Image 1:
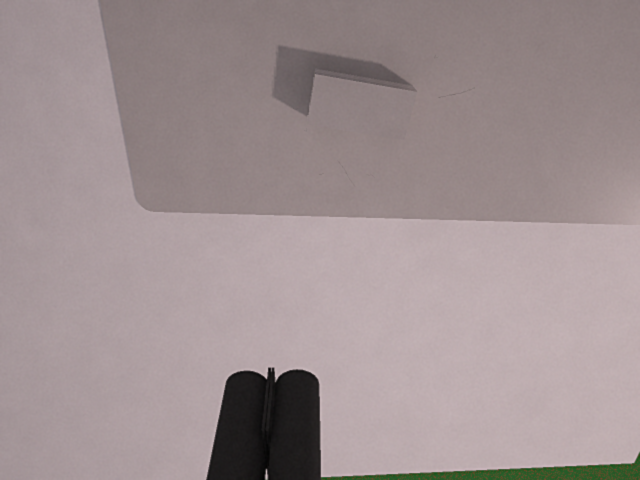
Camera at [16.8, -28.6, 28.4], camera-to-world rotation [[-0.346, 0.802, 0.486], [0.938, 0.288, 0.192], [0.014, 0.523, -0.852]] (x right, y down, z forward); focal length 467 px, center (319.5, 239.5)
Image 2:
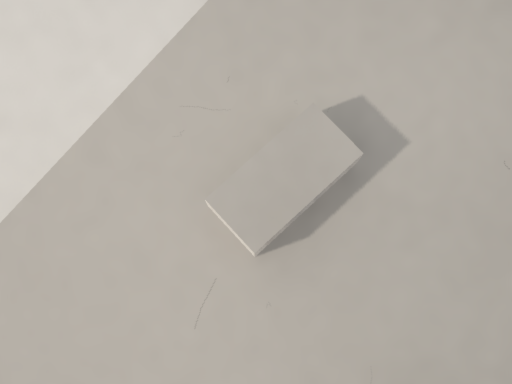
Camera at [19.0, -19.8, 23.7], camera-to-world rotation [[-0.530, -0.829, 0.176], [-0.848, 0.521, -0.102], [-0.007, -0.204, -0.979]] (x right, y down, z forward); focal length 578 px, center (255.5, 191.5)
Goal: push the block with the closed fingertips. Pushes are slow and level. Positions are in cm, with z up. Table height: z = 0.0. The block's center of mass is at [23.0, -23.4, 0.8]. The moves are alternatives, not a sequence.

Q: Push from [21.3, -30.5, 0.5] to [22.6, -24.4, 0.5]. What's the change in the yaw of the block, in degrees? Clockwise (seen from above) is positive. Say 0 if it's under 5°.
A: 0

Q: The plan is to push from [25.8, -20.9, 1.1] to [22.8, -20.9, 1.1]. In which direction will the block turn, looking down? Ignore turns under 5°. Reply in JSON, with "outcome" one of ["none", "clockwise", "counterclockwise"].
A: {"outcome": "counterclockwise"}

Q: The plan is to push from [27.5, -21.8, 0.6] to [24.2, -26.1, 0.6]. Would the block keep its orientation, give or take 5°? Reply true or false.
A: false

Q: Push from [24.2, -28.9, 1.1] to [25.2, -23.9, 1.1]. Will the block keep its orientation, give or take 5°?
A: No.

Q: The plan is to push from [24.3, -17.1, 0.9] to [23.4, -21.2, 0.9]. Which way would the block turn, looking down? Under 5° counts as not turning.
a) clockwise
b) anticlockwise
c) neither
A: c

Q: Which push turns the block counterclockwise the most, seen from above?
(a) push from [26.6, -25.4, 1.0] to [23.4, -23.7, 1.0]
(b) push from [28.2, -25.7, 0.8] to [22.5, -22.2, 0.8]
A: (b)

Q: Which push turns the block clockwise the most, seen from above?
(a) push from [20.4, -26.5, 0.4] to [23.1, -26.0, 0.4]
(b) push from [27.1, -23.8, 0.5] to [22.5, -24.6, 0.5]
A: (b)
